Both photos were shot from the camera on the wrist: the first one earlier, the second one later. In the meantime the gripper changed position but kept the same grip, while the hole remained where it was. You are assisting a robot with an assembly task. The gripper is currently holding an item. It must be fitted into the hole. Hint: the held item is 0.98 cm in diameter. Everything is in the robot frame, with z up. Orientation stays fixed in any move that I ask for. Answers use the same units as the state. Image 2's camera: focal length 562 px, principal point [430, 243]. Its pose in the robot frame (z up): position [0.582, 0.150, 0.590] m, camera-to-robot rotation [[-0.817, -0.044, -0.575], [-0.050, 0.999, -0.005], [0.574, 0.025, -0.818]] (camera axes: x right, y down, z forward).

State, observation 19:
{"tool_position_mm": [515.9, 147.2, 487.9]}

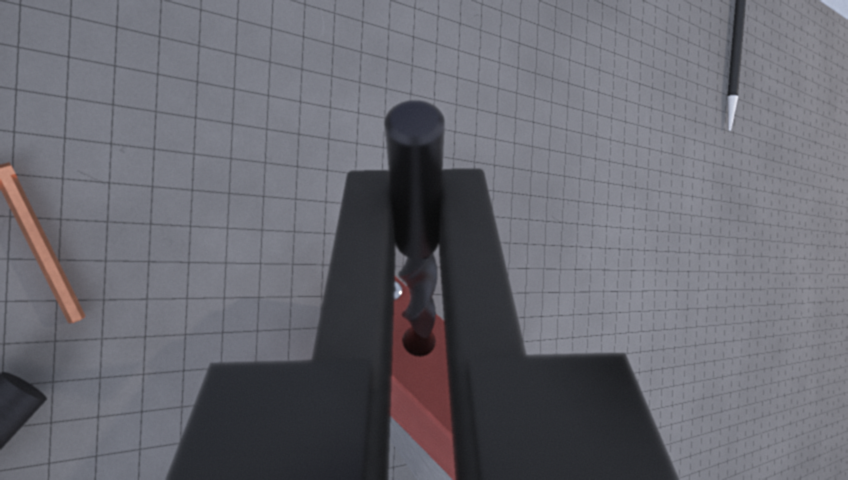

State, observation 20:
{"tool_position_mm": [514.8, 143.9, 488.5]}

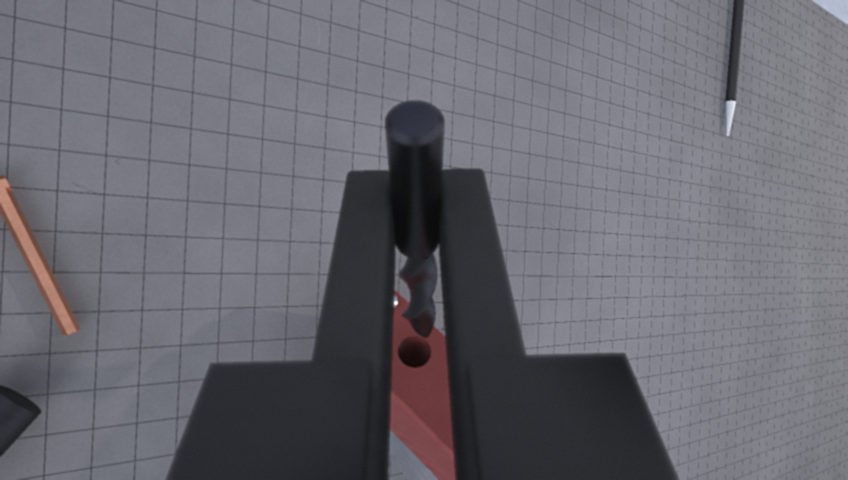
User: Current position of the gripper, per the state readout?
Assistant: [514.8, 143.9, 488.5]

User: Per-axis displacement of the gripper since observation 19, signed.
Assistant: [-1.1, -3.3, 0.6]
